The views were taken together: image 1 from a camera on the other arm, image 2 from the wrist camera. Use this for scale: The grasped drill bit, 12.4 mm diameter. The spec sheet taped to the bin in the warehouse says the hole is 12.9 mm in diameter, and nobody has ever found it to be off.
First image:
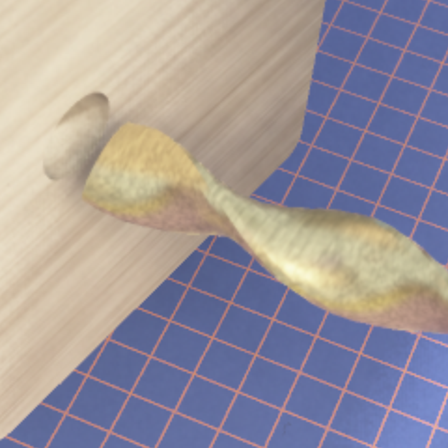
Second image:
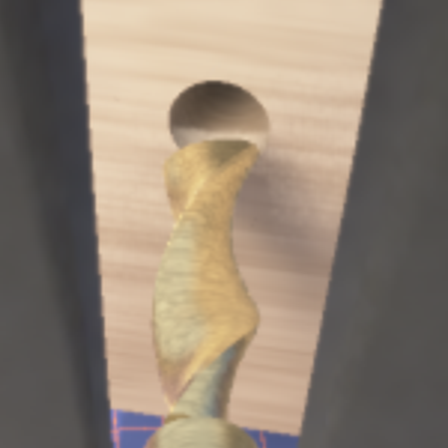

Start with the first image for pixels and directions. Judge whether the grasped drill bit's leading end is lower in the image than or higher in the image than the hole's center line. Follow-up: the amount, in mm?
Lower, 0.5 mm
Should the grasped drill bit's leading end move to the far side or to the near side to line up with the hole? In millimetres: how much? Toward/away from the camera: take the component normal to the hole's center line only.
Near side, 0.5 mm
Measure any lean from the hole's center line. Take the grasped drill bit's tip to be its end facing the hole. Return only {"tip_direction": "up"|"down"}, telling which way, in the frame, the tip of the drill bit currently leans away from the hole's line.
{"tip_direction": "down"}
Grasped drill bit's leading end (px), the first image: (107, 161)
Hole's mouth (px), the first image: (77, 136)
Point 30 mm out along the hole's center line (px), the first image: (264, 260)
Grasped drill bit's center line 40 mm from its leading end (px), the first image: (394, 283)
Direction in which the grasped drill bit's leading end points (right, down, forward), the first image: [-0.85, -0.39, 0.35]
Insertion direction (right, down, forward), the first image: [-0.77, -0.53, 0.34]
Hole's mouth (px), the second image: (219, 126)
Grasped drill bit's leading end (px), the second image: (211, 160)
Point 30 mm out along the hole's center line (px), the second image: (177, 302)
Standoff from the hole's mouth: 5.2 mm
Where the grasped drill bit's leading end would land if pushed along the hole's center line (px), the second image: (217, 131)
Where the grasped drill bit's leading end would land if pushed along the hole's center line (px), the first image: (76, 141)
